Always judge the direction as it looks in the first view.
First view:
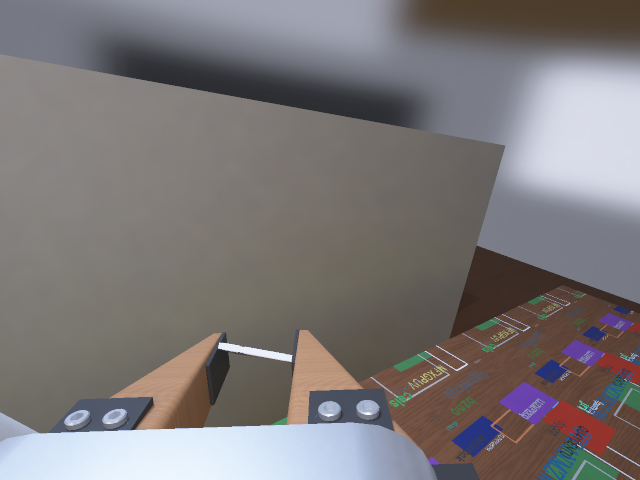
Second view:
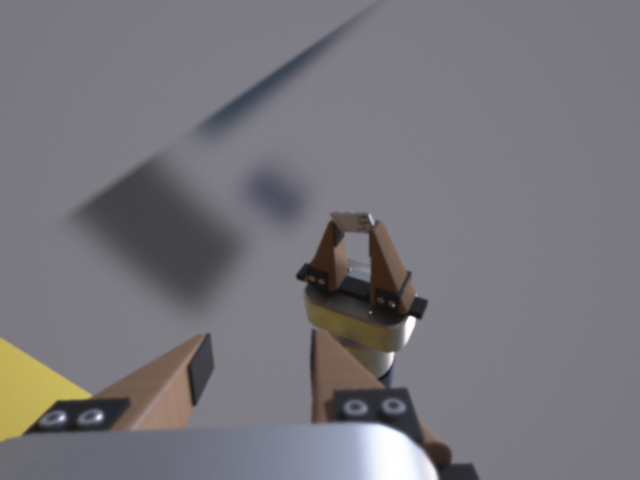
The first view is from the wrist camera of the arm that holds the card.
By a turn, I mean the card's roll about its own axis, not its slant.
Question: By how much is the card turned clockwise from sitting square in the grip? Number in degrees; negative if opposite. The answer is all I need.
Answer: +12

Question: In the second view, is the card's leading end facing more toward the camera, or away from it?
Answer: Toward
